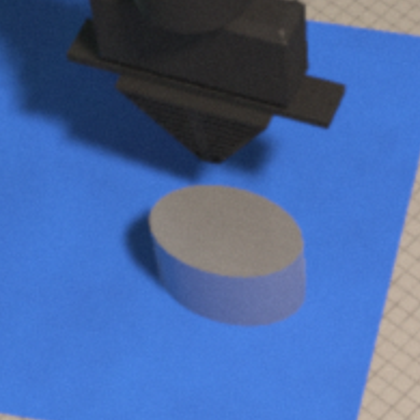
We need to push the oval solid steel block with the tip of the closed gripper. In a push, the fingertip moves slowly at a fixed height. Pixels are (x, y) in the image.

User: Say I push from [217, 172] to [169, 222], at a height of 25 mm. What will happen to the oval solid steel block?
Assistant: It slides, and turns counterclockwise by about 35° (seen from above).
